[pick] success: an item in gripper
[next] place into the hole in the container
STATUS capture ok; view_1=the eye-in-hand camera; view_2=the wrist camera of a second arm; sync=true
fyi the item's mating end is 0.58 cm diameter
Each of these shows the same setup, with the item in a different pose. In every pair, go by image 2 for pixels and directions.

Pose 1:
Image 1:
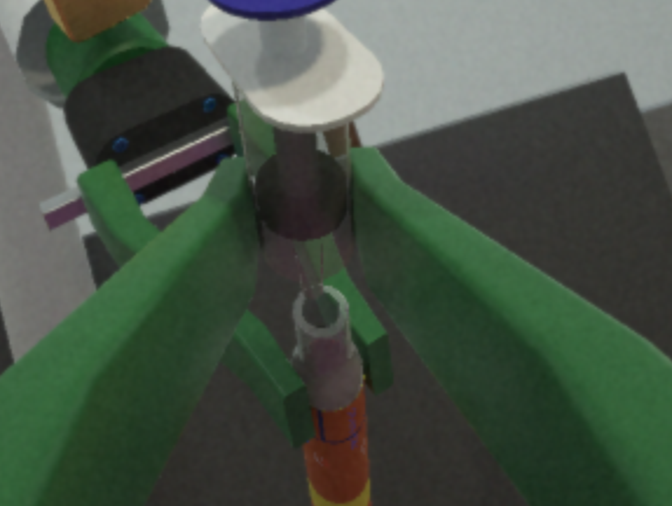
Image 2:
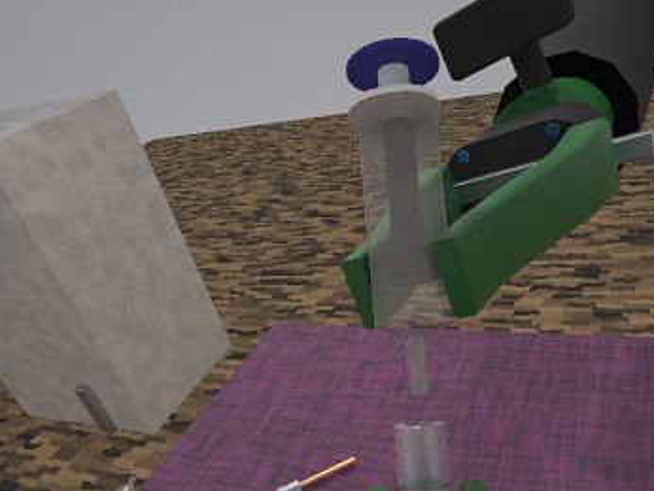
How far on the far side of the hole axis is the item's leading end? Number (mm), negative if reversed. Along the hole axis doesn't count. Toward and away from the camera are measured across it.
-1.1
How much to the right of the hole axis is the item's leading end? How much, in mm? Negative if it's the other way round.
0.9
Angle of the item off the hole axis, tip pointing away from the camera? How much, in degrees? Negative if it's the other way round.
0
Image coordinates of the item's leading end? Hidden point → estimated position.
(421, 394)
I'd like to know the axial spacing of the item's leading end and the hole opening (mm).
6.8 mm

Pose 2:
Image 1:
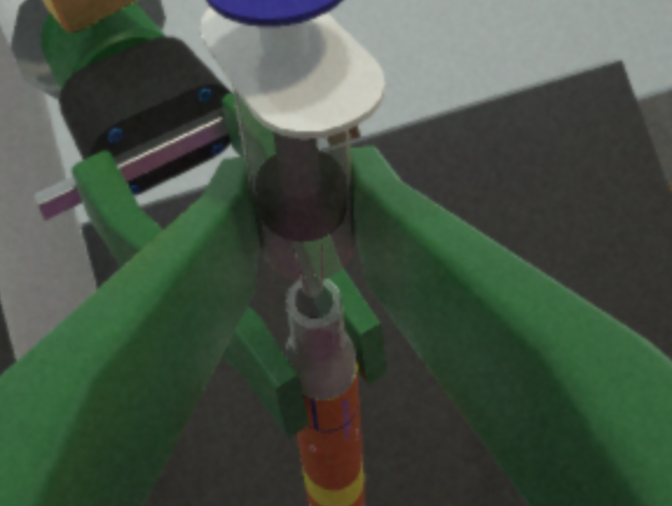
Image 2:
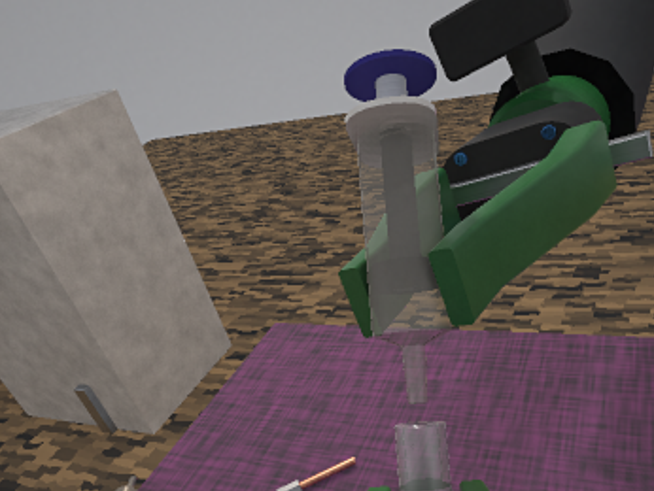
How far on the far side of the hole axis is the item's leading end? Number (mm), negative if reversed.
0.0
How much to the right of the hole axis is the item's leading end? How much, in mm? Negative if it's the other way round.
0.0
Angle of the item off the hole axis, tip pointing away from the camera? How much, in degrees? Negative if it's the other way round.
0
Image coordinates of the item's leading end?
(418, 402)
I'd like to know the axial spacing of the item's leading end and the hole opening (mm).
4.9 mm

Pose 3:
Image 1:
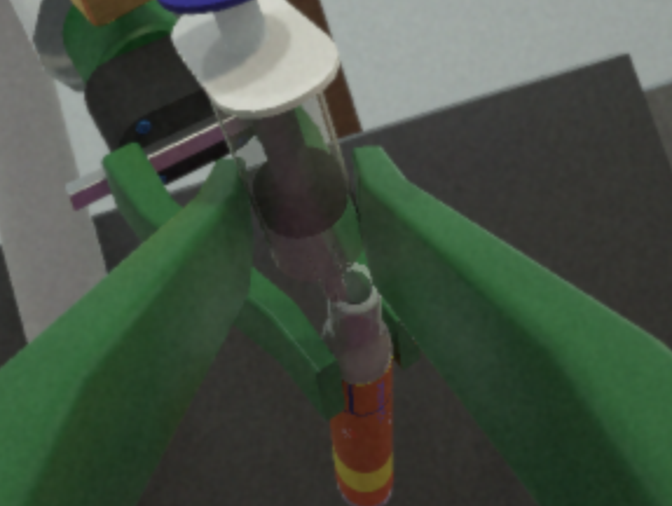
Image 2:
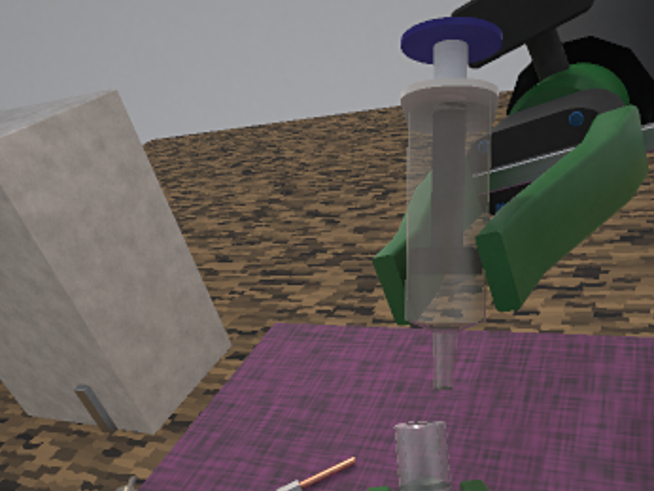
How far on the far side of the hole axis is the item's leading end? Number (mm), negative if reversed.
3.4
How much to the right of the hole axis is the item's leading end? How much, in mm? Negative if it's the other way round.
6.4
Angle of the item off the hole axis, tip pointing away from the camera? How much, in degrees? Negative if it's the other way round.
9
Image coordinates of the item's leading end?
(443, 388)
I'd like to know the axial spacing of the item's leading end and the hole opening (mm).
7.8 mm

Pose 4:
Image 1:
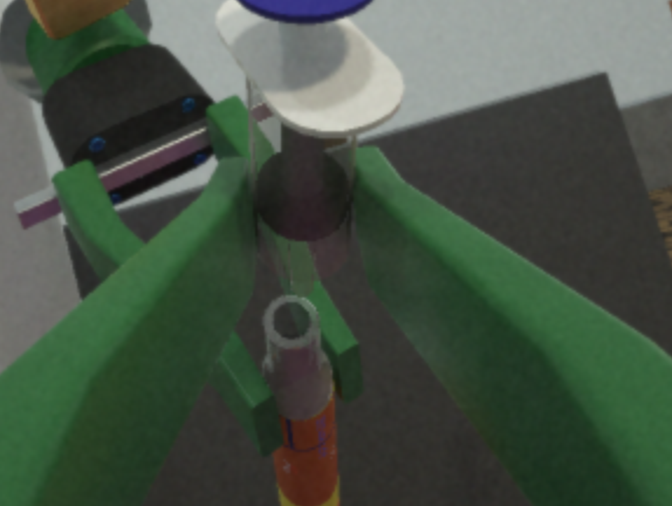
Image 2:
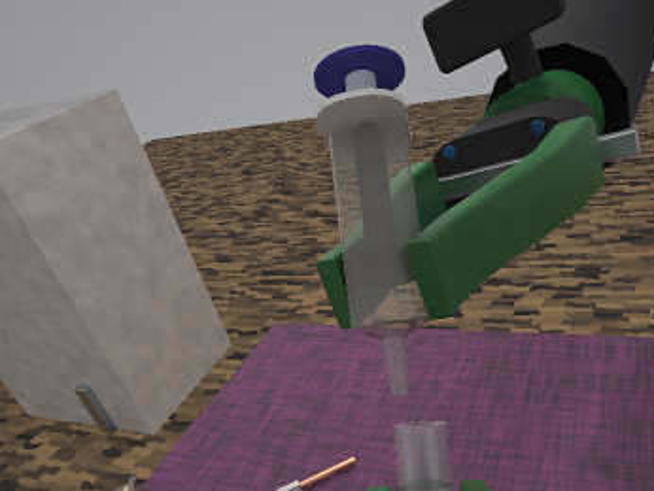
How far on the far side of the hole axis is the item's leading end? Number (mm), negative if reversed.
-1.2
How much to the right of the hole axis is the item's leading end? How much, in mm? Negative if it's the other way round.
-4.0
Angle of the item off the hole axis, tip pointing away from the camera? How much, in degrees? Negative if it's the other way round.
-1
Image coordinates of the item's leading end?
(400, 395)
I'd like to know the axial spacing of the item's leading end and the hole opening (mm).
7.1 mm

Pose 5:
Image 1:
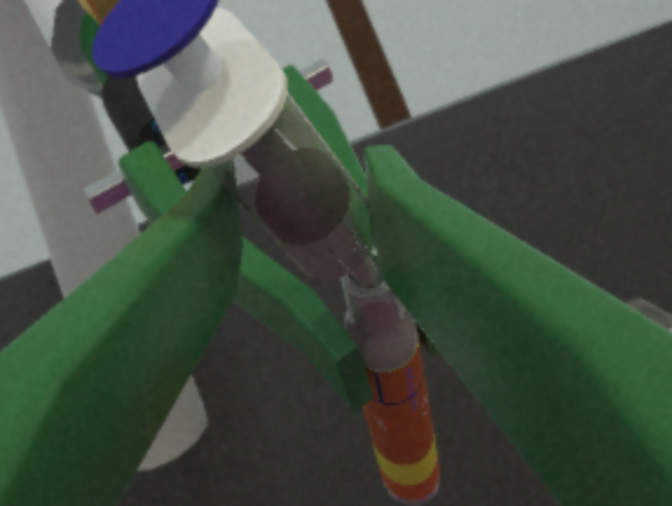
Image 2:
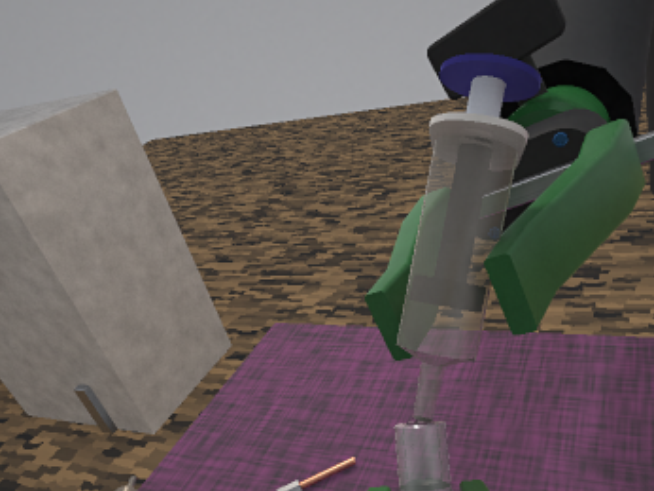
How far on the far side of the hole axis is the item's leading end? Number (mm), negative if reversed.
1.5
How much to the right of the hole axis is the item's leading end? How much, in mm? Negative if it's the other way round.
0.7
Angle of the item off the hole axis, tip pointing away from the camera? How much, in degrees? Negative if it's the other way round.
8
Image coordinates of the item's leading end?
(422, 419)
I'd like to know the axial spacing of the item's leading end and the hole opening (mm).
0.9 mm

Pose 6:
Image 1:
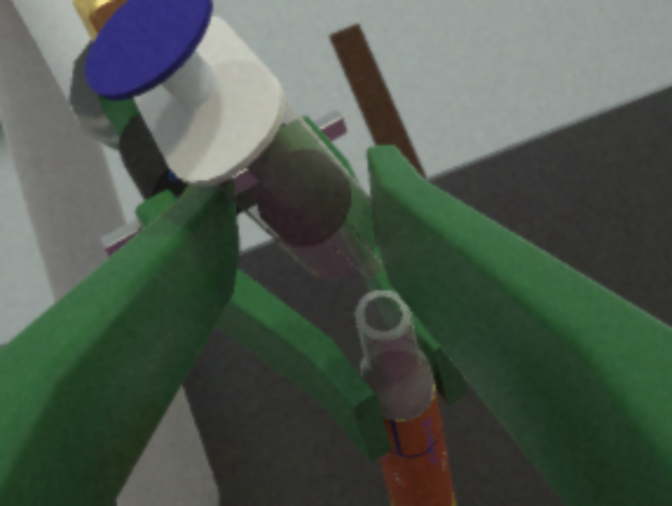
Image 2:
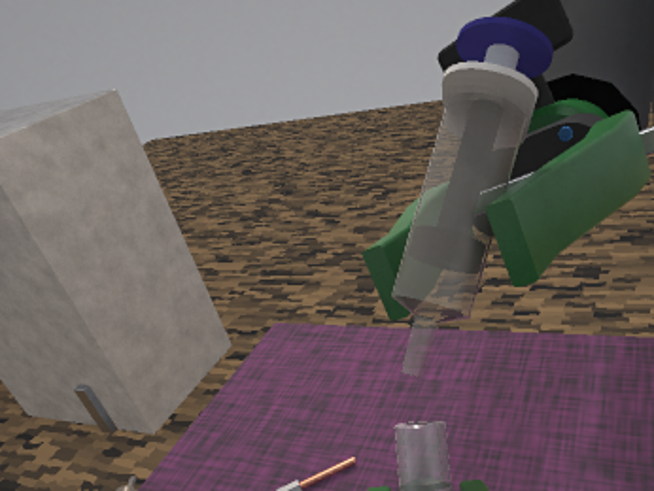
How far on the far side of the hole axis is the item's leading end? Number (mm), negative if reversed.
-2.4
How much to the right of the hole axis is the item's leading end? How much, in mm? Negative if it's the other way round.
-1.1
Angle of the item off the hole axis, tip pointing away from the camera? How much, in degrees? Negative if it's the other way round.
1
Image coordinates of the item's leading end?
(411, 374)
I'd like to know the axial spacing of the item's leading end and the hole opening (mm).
11.7 mm
